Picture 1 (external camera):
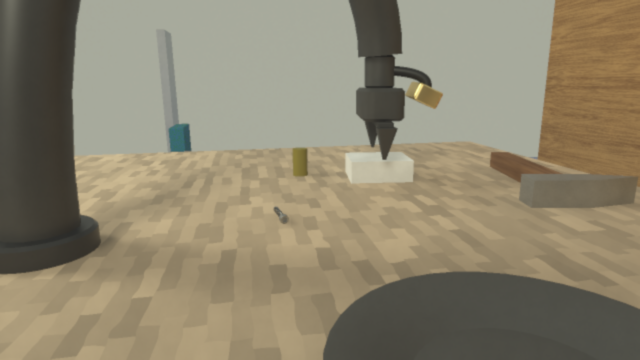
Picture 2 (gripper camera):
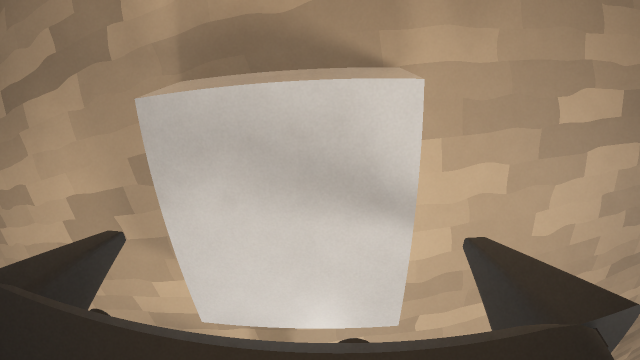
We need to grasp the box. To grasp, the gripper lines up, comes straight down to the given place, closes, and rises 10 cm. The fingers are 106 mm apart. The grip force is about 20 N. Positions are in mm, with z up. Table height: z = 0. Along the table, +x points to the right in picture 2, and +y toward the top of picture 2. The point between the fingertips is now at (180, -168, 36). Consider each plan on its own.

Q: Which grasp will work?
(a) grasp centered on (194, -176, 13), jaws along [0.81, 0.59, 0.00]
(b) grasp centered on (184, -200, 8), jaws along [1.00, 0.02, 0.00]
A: (b)

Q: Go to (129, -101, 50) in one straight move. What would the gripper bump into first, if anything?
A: Nothing

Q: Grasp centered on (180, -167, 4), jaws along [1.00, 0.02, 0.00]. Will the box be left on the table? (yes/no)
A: no

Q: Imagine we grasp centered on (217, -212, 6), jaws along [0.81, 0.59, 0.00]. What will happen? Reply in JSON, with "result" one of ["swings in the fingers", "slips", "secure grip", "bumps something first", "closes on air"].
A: {"result": "slips"}

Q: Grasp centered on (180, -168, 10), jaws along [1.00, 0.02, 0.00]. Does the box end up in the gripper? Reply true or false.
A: true

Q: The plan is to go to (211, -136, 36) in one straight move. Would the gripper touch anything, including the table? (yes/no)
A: no
